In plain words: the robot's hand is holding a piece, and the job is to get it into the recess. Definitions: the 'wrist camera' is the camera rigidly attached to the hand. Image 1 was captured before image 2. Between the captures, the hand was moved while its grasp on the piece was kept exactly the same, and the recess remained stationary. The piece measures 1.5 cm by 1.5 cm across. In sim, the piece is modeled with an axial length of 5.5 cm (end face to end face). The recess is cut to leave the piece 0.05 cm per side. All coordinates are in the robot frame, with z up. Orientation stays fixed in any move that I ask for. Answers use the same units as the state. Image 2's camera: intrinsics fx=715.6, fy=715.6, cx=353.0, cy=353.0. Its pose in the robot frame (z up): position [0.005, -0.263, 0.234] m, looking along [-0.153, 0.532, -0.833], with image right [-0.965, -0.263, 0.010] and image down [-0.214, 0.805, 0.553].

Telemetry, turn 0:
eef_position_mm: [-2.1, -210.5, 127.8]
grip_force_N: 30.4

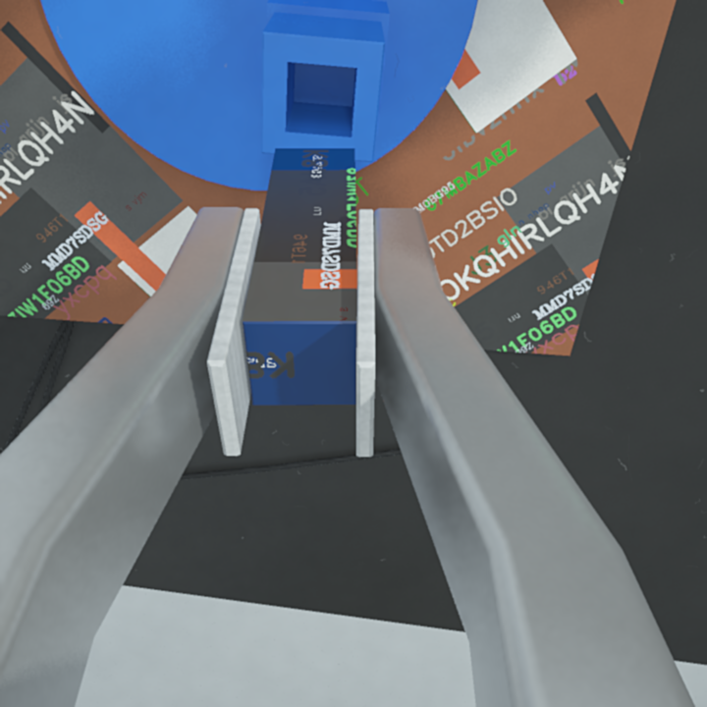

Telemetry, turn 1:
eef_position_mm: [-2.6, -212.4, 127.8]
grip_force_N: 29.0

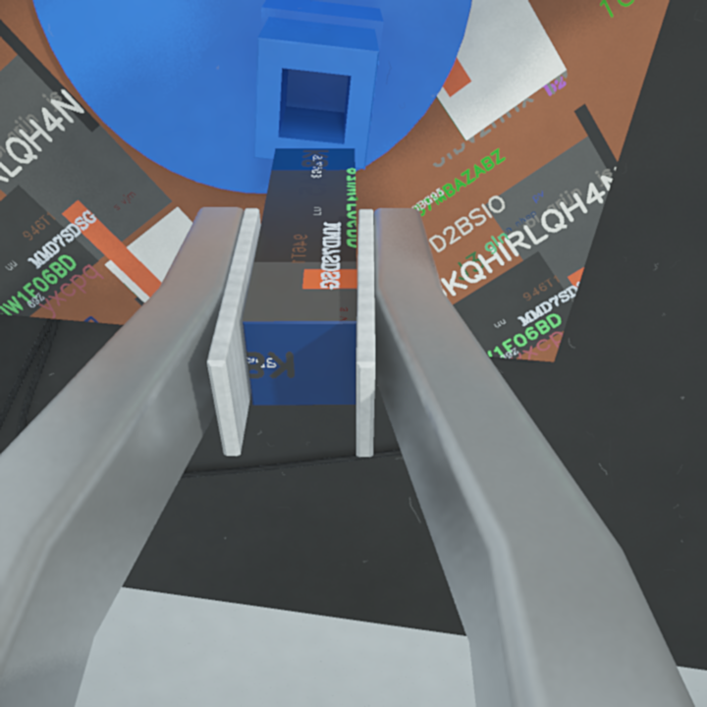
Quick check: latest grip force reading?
29.0 N
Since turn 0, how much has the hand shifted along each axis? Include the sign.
[-0.5, -1.9, 0.0]
